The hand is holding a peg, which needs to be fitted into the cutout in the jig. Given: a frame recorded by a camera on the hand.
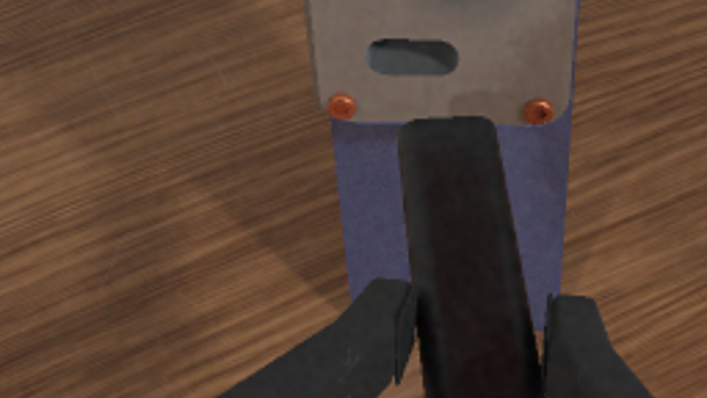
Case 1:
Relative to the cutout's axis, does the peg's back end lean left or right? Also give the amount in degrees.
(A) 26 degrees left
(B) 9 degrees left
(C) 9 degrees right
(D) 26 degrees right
C

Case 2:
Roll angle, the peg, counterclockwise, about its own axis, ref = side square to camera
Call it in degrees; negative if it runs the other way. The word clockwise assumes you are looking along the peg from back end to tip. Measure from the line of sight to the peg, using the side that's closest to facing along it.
-7
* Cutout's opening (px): (412, 57)
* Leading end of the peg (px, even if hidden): (446, 133)
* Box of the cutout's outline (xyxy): [365, 39, 458, 76]
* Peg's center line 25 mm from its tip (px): (462, 242)
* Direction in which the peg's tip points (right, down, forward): [-0.17, -0.78, 0.61]
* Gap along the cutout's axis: 20.3 mm
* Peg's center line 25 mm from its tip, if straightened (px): (435, 243)
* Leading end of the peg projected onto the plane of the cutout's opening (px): (454, 58)
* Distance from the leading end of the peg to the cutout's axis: 7.5 mm
